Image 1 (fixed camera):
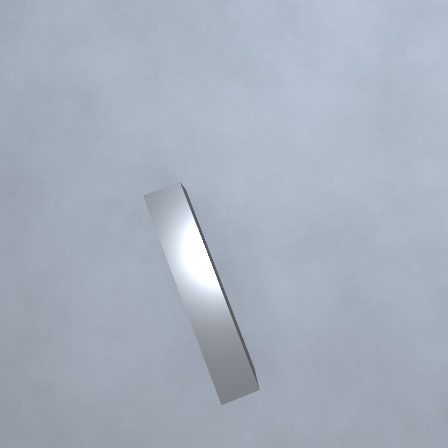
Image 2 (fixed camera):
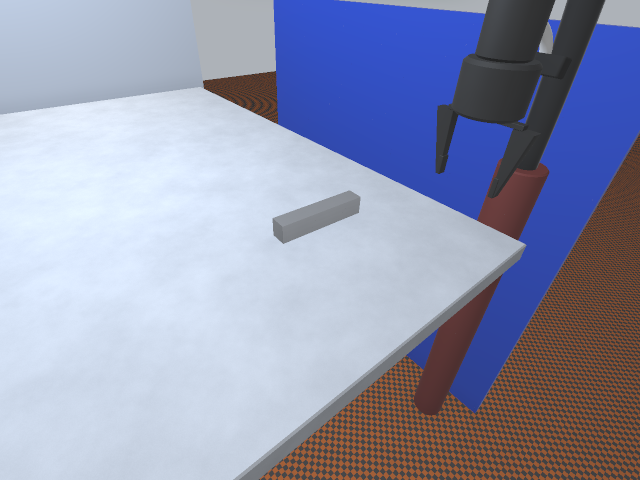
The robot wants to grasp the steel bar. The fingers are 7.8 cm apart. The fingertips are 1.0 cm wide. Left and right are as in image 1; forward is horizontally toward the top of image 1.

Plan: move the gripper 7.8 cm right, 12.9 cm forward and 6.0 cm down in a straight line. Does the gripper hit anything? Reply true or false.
false
